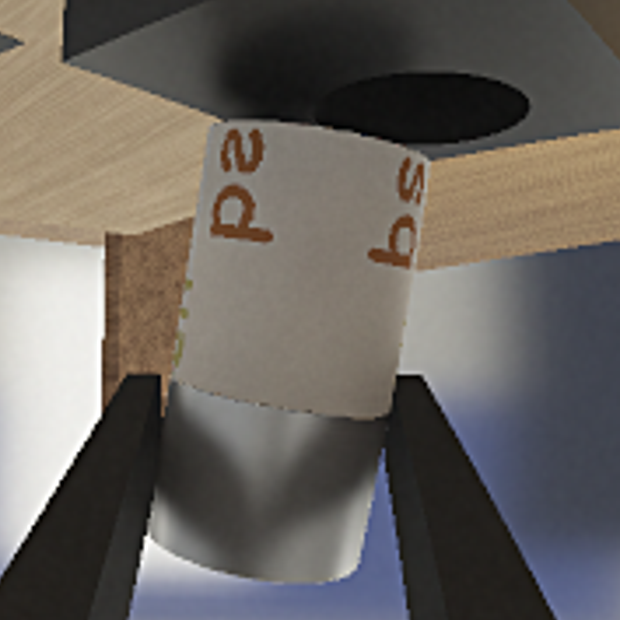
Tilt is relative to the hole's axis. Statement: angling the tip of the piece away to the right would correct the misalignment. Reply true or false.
false

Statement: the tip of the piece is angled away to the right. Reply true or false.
true

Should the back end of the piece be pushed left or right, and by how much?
Right, 10°

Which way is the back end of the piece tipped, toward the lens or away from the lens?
Away from the lens

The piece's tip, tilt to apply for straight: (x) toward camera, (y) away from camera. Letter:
y

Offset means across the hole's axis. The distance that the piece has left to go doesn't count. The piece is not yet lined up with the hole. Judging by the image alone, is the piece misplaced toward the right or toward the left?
Toward the left
